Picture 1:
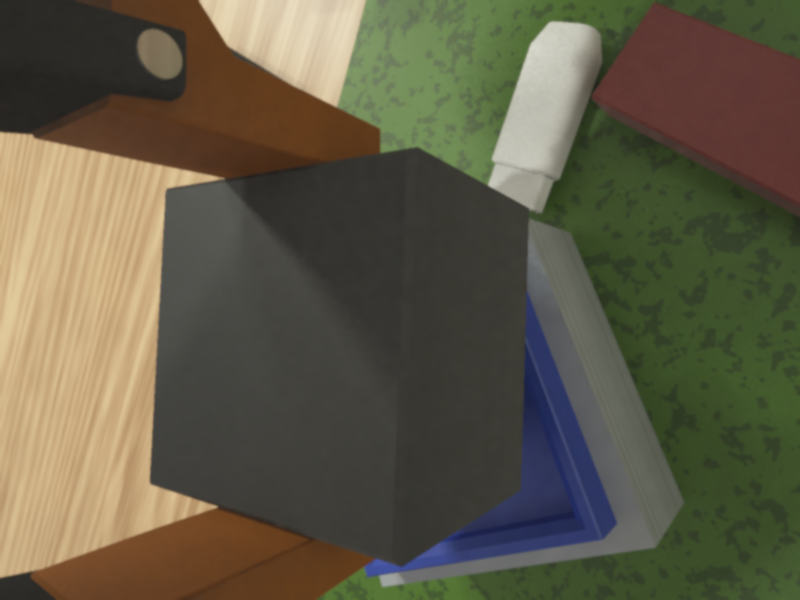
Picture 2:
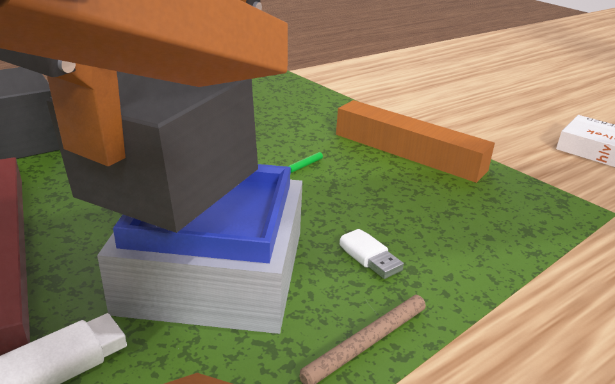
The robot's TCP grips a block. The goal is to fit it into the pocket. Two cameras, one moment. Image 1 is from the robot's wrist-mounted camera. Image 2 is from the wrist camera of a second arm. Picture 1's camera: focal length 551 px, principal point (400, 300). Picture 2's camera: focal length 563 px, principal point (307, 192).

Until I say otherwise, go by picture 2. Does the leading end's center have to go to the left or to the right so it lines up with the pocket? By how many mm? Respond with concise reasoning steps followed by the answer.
Leading end at (169, 184), pocket at (210, 193)
Gap along the axis ≈ 12.8 mm
Pushed straight in, it lands at (172, 211)
Its miss has a component of 39.8 px to the left
Scale that way ≈ 2.45 px/mm
Offset = 39.8 / 2.45 = 16.2 mm
=> Right, 16.2 mm

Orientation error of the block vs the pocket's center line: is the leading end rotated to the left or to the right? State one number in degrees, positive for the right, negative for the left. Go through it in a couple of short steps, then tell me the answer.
Leading end at (169, 184)
30 mm back along its center line: (157, 113)
If it were straight, that would be at (162, 113)
The difference has a component of 5.3 px to the left
At about 2.82 px/mm, that's 5.3 / 2.82 = 1.9 mm
Its tail end leans asin(1.9 / 30) = 4° that way, so its leading end points to the right
=> 4

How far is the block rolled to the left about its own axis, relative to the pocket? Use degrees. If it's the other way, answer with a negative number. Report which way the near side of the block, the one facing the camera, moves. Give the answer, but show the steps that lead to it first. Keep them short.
Across its leading end, its midline runs from (124, 214) to (207, 158)
Matched to the pocket, that would run from (148, 219) to (187, 155)
So it's rolled about 23° to the left
=> 23

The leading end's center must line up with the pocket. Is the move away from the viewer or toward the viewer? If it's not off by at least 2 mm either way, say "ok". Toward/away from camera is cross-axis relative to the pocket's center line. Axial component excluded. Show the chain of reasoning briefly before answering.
Picture 2: leading end at (169, 184), pocket at (210, 193)
Picture 1: leading end at (408, 340), pocket at (423, 423)
Let g be the gap along the axis, d the offset away from picture 2's camera, and s the offset to the right in picture 2
s ≈ -16.2 mm
In picture 2 it looks 4.5 mm out along the axis: 0.86 g + 0.52 d + 0.02 s = 4.5
In picture 1 it looks -16.7 mm across the axis (down is positive): 0.94 d + 0.35 s = -16.7
Solving: g = 12.7 mm, d = -11.7 mm
=> Away

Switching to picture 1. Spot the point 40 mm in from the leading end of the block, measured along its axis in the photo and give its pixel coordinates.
(261, 342)

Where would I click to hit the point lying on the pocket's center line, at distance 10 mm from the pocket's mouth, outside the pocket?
(397, 430)

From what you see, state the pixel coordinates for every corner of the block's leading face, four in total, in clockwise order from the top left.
(323, 229), (526, 214), (518, 482), (314, 441)

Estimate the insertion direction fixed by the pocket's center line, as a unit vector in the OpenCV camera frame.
[0.59, 0.02, 0.81]

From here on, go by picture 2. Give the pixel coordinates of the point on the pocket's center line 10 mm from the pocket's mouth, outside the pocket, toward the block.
(209, 173)

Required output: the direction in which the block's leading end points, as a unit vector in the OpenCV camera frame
[0.02, 0.86, 0.52]

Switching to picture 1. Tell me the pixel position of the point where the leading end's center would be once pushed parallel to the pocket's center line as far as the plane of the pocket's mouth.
(441, 338)

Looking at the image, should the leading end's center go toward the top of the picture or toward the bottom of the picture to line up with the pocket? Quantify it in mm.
Down, 17.9 mm

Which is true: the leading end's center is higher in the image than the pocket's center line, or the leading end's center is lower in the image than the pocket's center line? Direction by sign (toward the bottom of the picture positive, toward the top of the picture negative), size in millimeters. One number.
-17.9

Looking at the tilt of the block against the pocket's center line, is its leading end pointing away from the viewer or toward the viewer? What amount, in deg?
Away, 3°

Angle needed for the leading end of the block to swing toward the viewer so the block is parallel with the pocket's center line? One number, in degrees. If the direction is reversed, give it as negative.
3
